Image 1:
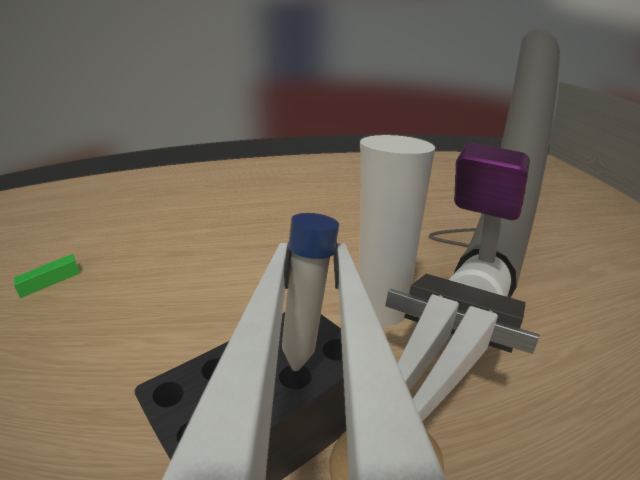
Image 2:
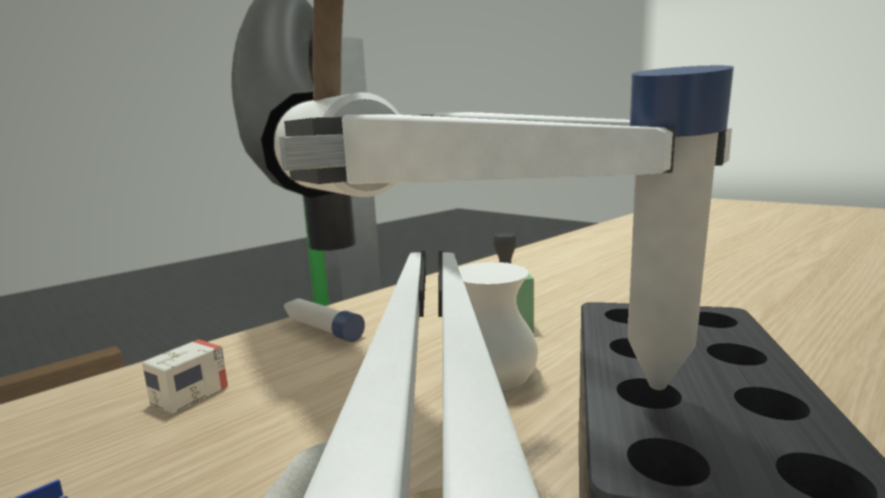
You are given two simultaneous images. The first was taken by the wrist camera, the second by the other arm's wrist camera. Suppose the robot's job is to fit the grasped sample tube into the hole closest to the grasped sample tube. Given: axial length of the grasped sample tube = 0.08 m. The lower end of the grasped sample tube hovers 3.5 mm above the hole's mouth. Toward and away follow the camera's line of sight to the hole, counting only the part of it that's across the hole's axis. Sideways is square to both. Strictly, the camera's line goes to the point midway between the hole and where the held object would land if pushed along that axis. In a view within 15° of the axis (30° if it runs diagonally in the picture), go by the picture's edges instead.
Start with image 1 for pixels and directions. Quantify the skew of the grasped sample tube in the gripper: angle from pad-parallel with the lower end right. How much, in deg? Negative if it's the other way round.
-8
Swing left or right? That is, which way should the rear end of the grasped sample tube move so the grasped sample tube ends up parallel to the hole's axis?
left
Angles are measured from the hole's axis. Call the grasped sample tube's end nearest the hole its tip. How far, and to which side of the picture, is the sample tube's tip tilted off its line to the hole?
8° to the left
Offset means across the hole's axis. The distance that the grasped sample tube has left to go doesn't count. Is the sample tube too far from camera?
Yes
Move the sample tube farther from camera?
No
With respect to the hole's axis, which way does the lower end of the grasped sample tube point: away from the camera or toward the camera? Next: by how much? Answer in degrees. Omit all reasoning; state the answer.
toward, 5 degrees
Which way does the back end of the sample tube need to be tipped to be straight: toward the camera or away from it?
The back end needs to be tipped toward the camera.
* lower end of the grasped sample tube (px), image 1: (295, 368)
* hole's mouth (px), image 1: (295, 376)
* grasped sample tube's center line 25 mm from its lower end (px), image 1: (300, 330)
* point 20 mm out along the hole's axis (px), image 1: (293, 350)
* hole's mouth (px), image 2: (648, 392)
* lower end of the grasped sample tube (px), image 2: (657, 385)
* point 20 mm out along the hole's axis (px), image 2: (652, 324)
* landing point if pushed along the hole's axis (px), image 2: (656, 396)
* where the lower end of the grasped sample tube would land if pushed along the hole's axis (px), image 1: (295, 372)
